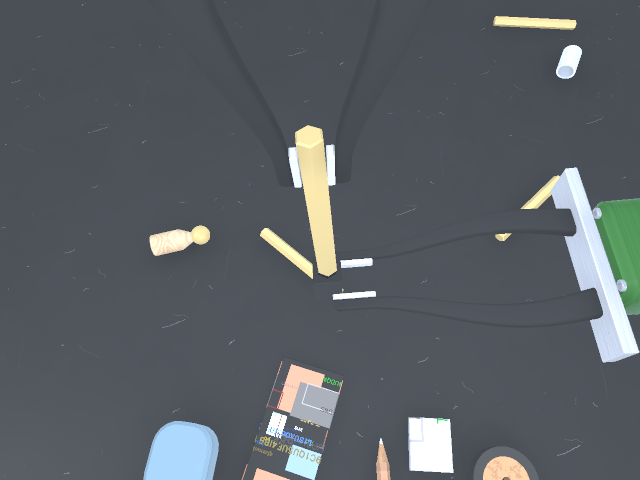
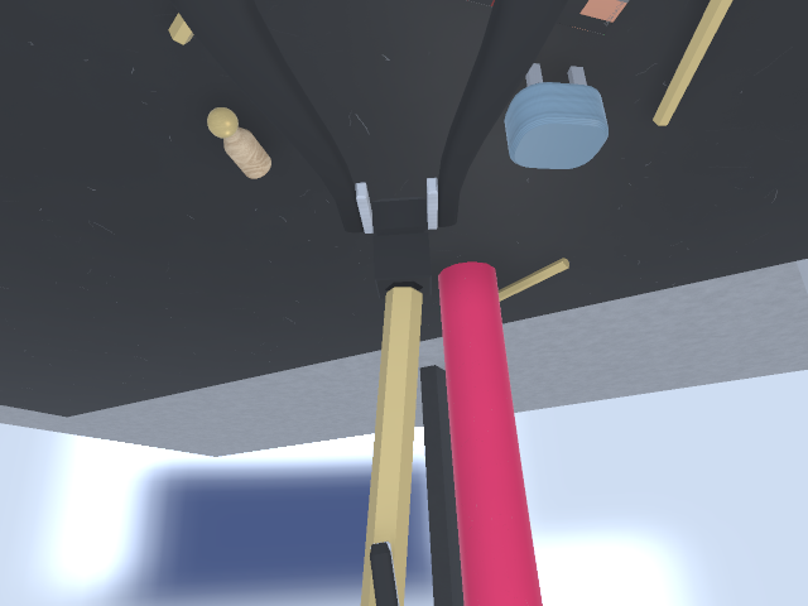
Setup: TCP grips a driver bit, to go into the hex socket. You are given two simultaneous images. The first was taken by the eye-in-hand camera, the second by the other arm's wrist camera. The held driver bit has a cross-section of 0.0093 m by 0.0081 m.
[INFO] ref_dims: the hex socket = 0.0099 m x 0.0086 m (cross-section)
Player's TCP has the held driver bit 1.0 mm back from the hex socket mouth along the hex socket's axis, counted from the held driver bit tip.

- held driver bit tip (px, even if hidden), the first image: [327, 267]
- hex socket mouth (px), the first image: [326, 268]
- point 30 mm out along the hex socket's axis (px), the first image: [324, 240]
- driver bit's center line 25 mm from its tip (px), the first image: [323, 237]
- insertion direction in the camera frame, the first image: [0.04, 0.42, 0.91]
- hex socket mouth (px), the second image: [404, 288]
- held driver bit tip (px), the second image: [404, 291]
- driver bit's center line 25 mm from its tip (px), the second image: [397, 388]
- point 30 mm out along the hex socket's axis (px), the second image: [410, 405]
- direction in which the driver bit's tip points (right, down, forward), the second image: [0.07, -0.94, 0.33]
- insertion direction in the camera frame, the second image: [-0.05, -0.93, 0.36]
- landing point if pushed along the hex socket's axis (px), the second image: [404, 288]
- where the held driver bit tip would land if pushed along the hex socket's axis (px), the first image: [327, 268]
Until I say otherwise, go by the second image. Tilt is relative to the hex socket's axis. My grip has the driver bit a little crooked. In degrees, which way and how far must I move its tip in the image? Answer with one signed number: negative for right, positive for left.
6.7°
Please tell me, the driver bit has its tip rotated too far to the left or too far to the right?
Too far to the right.
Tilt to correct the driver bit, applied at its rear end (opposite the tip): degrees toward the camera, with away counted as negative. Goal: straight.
2.1°
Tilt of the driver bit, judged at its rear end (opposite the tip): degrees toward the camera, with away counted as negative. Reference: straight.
-2.1°
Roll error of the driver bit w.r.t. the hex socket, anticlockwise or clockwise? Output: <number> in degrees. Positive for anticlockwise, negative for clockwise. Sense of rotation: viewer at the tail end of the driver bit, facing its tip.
3.0
